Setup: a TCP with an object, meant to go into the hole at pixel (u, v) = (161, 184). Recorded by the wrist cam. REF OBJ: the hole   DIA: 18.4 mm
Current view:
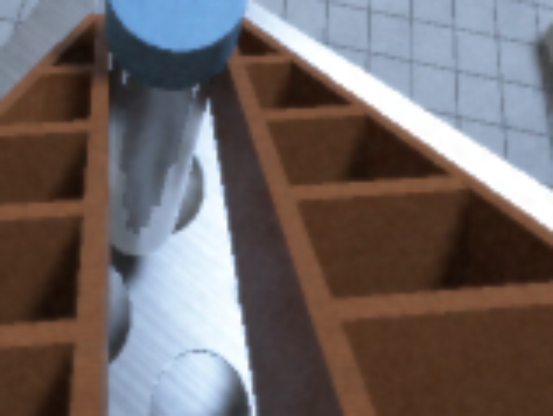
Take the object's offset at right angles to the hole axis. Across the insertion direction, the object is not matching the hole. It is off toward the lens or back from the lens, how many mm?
Toward the lens, 9.1 mm.
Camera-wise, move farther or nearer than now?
Farther
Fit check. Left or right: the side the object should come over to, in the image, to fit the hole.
Right
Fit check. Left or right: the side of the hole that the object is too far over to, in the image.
Left
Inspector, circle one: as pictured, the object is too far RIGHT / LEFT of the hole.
Left
